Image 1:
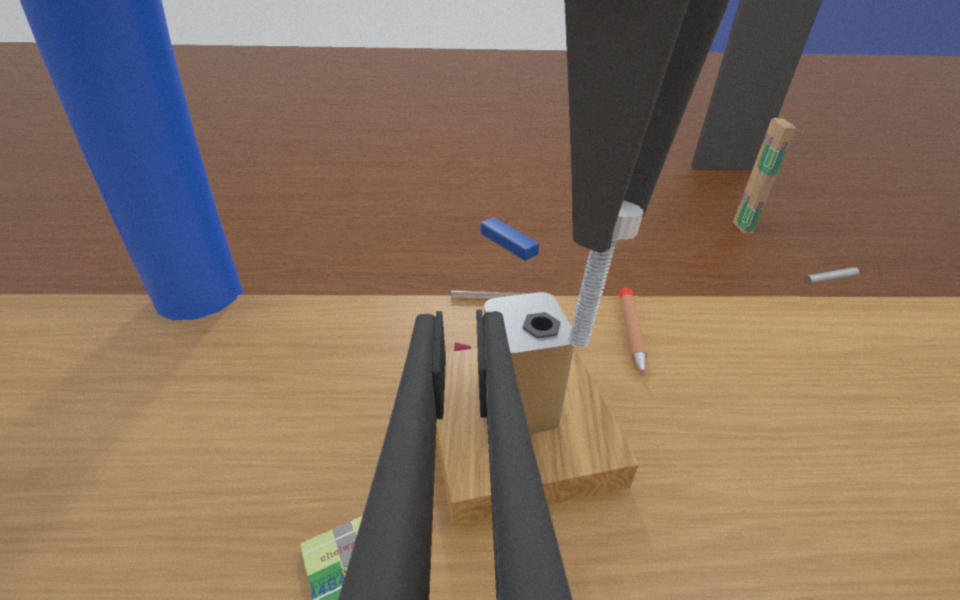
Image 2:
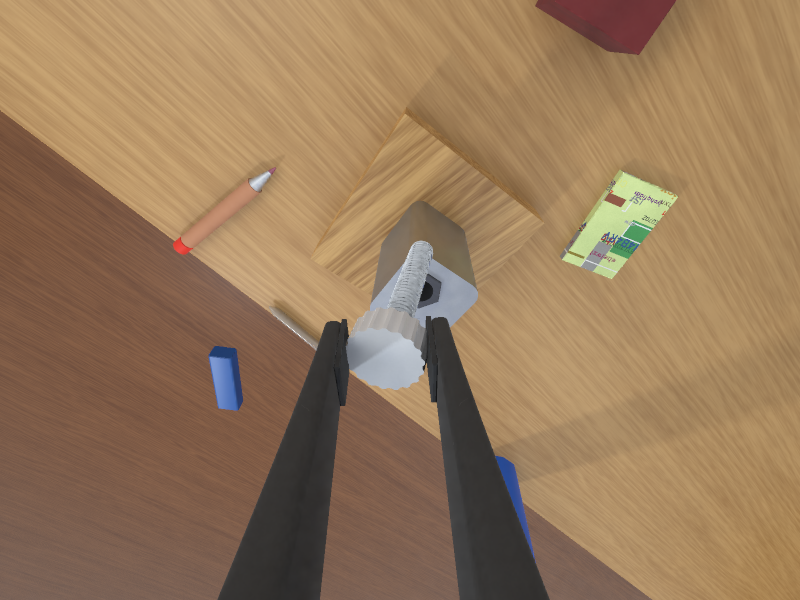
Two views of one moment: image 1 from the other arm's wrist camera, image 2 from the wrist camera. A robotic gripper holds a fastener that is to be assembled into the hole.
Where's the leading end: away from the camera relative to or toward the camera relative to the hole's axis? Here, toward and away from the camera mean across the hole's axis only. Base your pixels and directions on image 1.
toward

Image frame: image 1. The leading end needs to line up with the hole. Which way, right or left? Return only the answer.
left

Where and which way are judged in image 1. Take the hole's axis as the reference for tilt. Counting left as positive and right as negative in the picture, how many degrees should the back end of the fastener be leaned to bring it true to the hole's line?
4°

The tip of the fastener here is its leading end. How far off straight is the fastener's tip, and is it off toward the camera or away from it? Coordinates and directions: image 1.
9°, toward the camera

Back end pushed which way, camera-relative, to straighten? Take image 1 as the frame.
Toward the camera.
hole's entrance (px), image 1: [541, 323]
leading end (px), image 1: [578, 341]
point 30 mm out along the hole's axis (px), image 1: [546, 282]
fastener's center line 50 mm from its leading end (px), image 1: [598, 263]
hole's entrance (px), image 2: [421, 291]
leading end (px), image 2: [422, 250]
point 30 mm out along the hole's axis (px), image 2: [421, 325]
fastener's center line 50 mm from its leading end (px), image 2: [402, 307]
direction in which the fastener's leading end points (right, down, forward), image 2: [0.20, -0.57, 0.79]
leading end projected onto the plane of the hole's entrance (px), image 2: [422, 249]
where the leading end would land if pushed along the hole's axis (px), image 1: [577, 343]

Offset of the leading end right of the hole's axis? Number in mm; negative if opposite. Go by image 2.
1
